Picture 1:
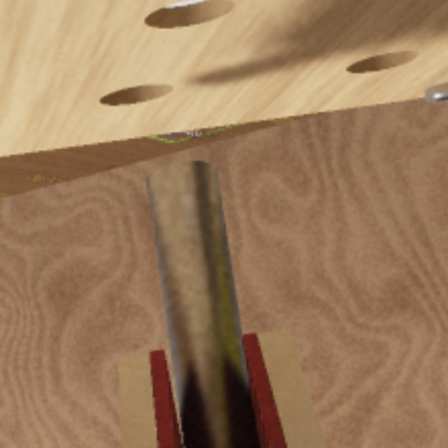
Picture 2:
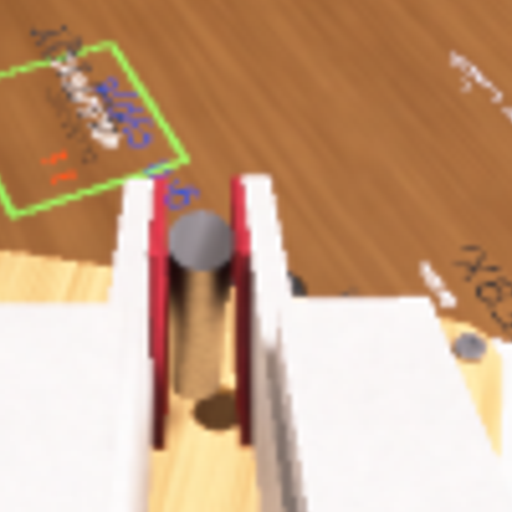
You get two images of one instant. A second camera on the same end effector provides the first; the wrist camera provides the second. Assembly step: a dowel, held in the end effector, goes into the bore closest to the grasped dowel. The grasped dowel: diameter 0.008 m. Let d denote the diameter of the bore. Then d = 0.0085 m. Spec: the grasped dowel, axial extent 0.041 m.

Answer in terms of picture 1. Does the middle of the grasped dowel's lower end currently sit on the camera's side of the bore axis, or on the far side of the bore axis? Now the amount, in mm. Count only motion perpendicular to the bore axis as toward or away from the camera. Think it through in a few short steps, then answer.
Picture 1: leading end at (181, 176), bore at (136, 95)
Picture 2: leading end at (194, 374), bore at (218, 408)
Let g be the gap along the axis, d the offset away from picture 1's camera, and s the offset to the right in picture 1
s ≈ 3.4 mm
In picture 1 it looks 9.6 mm out along the axis: 0.98 g + 0.22 d = 9.6
In picture 2 it looks 4.7 mm out along the axis: 0.6 g + 0.8 d - 0.01 s = 4.7
Solving: g = 10.2 mm, d = -1.7 mm
So: 1.7 mm to the camera's side

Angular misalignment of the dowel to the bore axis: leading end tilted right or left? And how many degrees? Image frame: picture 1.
2° right

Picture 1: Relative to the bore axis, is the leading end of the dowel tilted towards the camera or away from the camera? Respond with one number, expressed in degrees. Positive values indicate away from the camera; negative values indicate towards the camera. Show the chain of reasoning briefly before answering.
If it were straight, the dowel would be seen about 81° from end-on
It's seen about 65° from end-on
Its tail end leans 81 - 65 = 16° towards the camera, so its leading end points away from the camera
So: 16

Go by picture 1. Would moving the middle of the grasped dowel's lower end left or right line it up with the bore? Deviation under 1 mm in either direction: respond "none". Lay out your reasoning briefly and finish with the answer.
Leading end at (181, 176), bore at (136, 95)
Gap along the axis ≈ 10.2 mm
Pushed straight in, it lands at (165, 86)
Its miss has a component of 30.3 px right
Scale that way ≈ 8.99 px/mm
Offset = 30.3 / 8.99 = 3.4 mm
So: left
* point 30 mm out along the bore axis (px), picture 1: (183, 358)
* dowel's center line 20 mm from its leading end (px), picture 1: (207, 346)
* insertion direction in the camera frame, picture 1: [-0.18, -0.98, 0.00]
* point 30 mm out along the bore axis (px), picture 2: (217, 271)
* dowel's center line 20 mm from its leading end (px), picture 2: (197, 315)
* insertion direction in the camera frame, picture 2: [0.01, 0.78, 0.63]
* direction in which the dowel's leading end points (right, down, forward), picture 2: [-0.02, 0.58, 0.82]
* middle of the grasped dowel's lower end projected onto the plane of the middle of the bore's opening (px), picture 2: (195, 418)

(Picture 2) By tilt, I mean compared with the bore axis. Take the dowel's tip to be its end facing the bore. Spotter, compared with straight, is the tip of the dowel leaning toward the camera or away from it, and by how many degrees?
Away from the camera, 16°

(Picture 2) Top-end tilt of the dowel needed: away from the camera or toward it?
The top end needs tilting 16° away from the camera.
